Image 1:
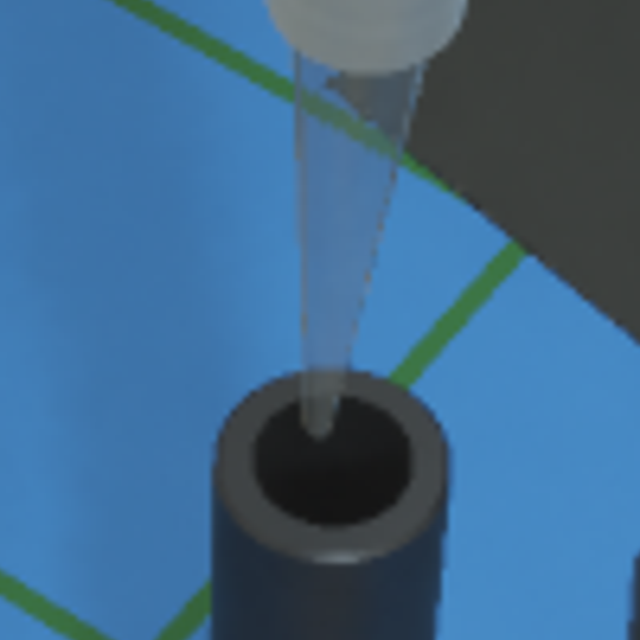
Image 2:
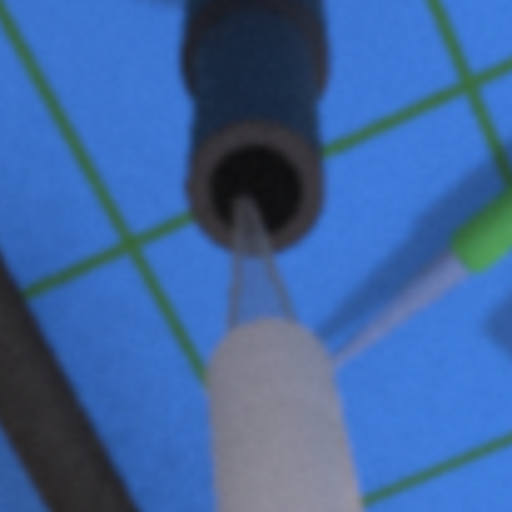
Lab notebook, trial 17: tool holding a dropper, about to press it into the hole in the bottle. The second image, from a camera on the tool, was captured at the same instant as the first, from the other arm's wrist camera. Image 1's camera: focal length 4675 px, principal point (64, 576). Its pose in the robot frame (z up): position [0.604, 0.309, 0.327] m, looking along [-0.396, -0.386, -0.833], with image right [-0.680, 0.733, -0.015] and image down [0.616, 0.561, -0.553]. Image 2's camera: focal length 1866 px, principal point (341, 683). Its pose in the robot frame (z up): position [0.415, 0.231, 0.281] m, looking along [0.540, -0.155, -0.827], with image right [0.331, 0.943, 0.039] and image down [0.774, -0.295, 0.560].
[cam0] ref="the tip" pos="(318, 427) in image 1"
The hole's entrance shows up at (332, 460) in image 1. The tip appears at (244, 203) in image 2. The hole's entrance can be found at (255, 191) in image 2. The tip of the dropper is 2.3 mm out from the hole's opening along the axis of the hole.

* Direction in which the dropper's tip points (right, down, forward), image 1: [-0.01, 0.51, 0.86]
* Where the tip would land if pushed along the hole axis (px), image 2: (244, 195)
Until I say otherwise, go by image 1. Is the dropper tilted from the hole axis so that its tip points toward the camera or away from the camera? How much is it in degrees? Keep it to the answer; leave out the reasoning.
3 degrees away
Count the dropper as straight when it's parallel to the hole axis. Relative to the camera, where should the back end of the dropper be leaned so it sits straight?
Away from the camera
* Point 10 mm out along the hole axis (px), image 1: (338, 362)
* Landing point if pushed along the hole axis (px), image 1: (317, 449)
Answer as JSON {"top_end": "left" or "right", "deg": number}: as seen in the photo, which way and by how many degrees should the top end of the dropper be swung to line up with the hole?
{"top_end": "left", "deg": 2}
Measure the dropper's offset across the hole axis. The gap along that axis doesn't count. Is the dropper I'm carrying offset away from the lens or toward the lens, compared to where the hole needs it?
It's offset away from the lens.
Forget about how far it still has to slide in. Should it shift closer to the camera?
Yes
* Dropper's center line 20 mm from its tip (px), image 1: (339, 236)
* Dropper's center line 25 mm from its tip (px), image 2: (258, 298)
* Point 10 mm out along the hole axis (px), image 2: (255, 226)
